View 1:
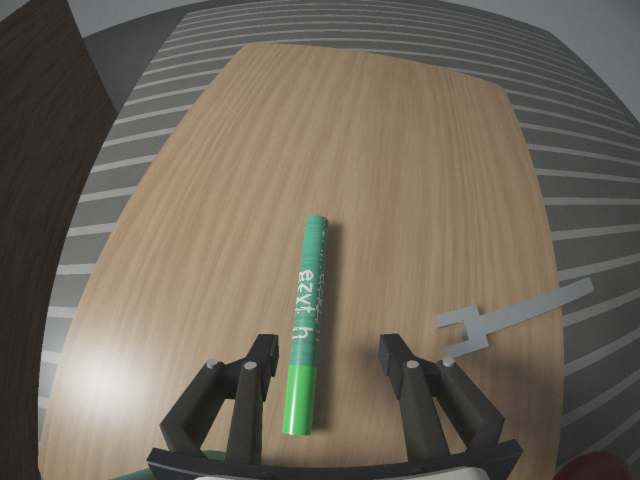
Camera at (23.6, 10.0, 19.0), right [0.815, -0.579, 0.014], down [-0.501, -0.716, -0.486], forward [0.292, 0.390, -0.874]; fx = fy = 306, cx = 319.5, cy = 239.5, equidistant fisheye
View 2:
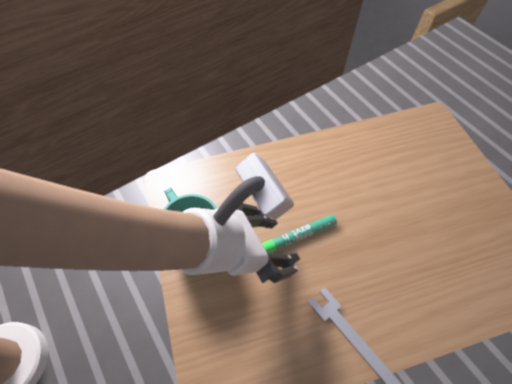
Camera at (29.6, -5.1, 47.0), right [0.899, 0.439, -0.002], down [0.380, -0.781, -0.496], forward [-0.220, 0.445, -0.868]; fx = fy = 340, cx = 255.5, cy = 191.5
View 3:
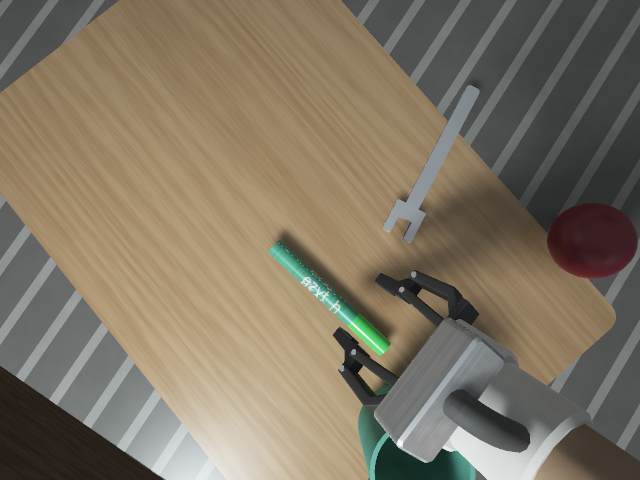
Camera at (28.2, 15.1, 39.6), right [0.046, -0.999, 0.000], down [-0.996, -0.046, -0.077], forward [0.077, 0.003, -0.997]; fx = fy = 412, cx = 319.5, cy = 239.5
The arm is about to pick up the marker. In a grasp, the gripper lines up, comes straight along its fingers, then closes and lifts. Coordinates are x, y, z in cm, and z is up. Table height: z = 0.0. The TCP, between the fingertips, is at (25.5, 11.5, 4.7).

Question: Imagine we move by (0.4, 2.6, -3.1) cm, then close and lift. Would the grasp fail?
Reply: Yes.

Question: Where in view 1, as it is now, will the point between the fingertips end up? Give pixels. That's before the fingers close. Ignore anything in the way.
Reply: (305, 314)

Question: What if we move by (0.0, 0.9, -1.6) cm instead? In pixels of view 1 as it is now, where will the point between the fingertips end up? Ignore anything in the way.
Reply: (317, 336)

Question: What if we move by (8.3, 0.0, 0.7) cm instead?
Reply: (453, 248)
